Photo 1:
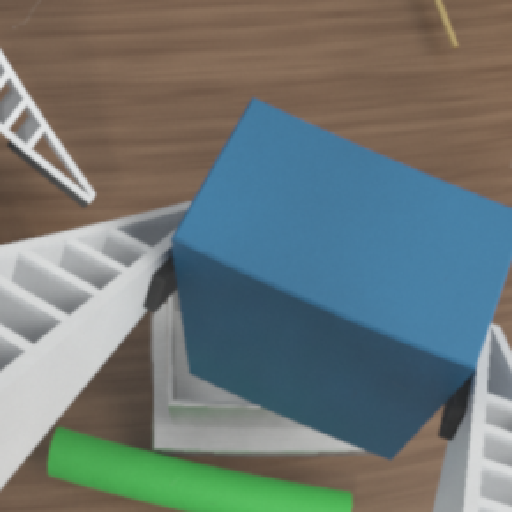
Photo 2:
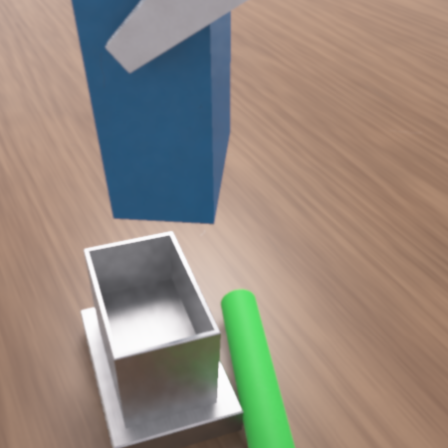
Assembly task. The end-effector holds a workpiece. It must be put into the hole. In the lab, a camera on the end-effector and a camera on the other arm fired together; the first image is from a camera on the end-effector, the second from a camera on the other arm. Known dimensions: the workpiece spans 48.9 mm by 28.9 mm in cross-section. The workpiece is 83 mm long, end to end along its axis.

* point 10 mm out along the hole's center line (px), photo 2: [144, 266]
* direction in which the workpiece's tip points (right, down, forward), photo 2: [0.04, 0.69, 0.72]
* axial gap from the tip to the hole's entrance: 38.7 mm
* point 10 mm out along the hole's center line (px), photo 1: [269, 337]
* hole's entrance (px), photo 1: [267, 346]
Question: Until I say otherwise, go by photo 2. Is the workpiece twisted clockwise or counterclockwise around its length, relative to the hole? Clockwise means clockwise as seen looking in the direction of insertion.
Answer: clockwise
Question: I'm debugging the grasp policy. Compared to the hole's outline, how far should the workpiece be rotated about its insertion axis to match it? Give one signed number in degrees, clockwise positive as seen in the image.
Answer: -26°
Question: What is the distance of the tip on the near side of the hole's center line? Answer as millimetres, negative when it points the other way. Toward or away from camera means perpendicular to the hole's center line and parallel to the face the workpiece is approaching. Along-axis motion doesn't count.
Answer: -10.5
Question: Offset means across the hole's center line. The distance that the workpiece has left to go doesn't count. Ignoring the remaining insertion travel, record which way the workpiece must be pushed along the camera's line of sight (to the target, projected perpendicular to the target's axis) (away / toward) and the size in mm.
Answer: Toward, 10.5 mm
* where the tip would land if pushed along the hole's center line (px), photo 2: [179, 265]
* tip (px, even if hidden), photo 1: [312, 366]
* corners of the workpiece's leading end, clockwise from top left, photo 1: [241, 275], [428, 354], [389, 458], [192, 373]
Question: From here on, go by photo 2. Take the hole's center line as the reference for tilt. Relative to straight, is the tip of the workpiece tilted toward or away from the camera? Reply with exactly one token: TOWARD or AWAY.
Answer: AWAY
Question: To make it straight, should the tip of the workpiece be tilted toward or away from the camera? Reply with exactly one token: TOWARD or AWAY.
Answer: TOWARD
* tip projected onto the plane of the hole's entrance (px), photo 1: [297, 395]
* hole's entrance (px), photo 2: [146, 287]
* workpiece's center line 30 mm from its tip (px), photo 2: [169, 79]
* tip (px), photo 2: [177, 173]
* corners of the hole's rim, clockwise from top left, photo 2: [88, 250], [170, 234], [215, 330], [117, 354]
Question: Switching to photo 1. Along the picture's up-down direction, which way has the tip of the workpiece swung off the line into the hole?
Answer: Downward
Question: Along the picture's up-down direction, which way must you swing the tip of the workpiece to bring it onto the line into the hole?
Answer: Upward
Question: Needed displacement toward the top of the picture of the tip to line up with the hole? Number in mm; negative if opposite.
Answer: 12.7
